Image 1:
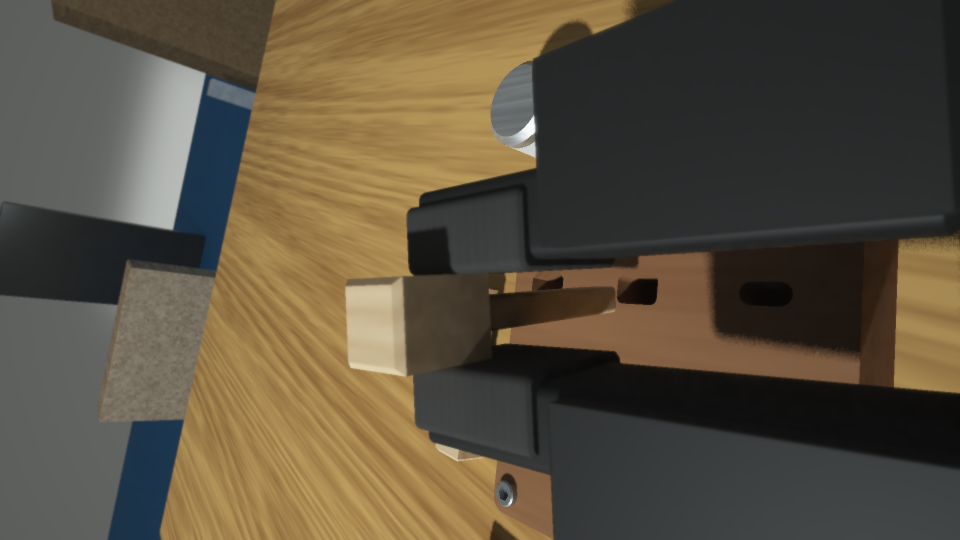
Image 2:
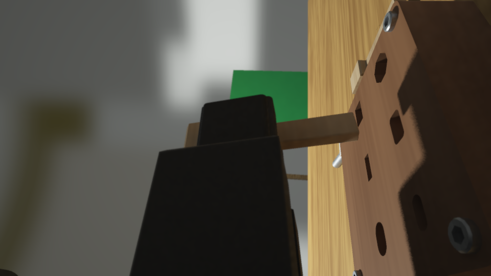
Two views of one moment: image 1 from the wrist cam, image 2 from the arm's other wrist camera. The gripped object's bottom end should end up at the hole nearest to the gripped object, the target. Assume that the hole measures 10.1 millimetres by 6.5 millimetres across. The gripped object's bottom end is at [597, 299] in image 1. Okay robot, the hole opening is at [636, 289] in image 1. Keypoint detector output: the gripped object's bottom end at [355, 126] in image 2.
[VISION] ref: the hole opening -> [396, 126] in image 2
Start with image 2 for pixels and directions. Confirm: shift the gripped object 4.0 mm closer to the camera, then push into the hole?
Not yet. Tilt the gripped object's rear end 11 degrees up in the image and 4 degrees closer to the camera, pivoting on its leading end. Roll it 3 degrees clockwise, as seen from its rear end. Then make that move, and push it straight in.
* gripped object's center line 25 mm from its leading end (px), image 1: [521, 307]
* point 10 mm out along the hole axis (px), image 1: [609, 283]
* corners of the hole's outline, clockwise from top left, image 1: [618, 274], [658, 274], [656, 305], [616, 303]
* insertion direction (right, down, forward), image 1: [0.76, 0.15, 0.64]
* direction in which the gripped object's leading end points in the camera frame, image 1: [0.69, -0.02, 0.73]
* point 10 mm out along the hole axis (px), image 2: [362, 125]
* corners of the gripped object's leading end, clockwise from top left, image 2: [352, 110], [359, 131], [357, 141], [351, 121]
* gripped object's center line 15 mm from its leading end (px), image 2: [308, 132]
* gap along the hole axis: 10.9 mm
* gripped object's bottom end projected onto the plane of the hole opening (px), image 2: [390, 127]
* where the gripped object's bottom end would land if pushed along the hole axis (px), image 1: [626, 304]

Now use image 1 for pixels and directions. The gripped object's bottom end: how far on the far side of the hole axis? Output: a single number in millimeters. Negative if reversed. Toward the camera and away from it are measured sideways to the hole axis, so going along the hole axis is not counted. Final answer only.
1.7
